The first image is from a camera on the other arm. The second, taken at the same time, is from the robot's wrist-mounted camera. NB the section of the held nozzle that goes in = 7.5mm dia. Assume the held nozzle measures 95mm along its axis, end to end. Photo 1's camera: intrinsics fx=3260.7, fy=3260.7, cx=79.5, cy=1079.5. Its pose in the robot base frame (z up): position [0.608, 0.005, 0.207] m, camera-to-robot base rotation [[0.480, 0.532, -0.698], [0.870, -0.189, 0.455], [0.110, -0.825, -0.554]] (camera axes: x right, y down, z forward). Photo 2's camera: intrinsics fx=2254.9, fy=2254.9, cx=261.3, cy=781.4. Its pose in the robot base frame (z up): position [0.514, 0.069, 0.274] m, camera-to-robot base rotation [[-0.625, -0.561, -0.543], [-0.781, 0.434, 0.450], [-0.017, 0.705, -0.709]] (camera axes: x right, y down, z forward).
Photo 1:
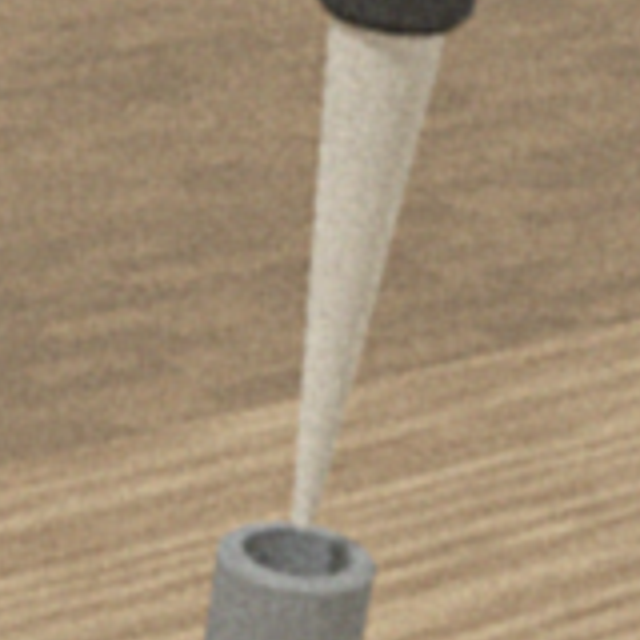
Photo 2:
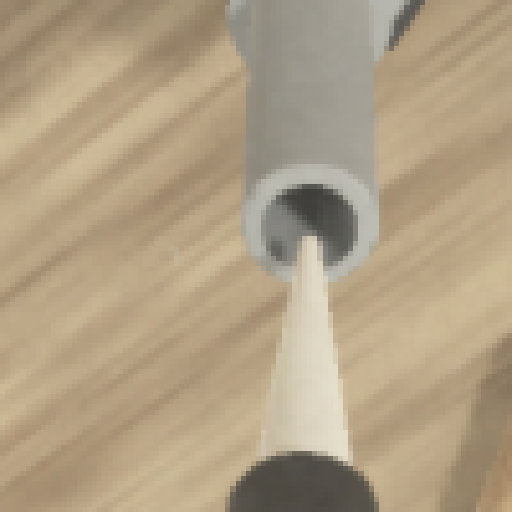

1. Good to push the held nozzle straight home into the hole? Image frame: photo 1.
Yes. It's lined up and straight, so guide it straight in.
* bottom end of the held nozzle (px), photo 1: [303, 522]
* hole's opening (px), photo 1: [297, 552]
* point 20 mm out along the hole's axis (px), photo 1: [341, 276]
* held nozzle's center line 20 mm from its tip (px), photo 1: [350, 246]
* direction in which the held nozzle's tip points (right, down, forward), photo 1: [-0.12, 0.81, 0.58]
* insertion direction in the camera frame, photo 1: [-0.11, 0.83, 0.55]
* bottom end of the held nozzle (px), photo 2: [309, 244]
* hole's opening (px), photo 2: [309, 228]
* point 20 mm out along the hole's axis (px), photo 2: [309, 371]
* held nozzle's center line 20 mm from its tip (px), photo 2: [305, 382]
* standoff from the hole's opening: 2 mm
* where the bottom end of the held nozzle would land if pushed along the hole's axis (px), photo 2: [309, 229]
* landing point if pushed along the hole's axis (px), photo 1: [298, 552]

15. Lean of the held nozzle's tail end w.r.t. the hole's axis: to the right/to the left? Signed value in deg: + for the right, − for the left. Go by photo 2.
-0.6

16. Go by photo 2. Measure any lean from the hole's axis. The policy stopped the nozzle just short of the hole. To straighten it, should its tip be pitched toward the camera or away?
Its tip should be pitched toward the camera.

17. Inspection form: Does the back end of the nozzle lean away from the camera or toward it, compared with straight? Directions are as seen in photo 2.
The back end leans 1.9° toward the camera.
